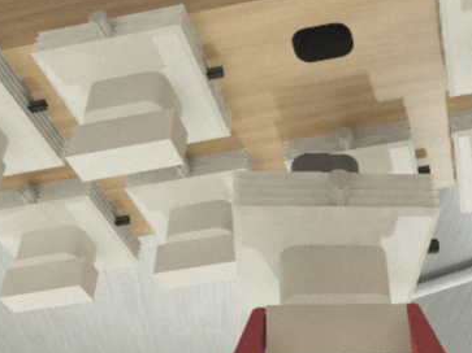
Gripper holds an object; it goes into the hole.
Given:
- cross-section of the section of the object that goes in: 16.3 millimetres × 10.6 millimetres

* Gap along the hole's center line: 49.5 mm
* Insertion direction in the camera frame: [-0.06, -0.82, 0.57]
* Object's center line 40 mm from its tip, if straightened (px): (328, 305)

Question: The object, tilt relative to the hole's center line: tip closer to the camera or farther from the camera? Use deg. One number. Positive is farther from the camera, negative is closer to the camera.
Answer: -2

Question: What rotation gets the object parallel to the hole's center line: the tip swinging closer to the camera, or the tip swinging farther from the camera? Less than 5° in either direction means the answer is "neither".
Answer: neither
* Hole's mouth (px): (322, 43)
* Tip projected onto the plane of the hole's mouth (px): (320, 42)

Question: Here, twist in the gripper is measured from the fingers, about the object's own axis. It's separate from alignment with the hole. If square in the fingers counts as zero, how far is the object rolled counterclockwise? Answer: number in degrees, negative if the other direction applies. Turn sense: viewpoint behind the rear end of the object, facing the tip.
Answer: -5

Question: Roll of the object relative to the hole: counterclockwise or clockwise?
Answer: Clockwise

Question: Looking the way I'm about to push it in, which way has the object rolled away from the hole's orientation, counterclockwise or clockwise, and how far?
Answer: Clockwise, 17°.

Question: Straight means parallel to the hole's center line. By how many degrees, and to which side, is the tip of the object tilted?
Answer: 2° to the left

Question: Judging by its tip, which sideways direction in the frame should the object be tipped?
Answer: Right
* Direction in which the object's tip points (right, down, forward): [-0.09, -0.84, 0.54]

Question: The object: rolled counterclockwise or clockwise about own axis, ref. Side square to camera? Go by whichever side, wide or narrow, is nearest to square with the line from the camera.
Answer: Clockwise
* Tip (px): (324, 168)
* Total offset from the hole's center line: 0.7 mm
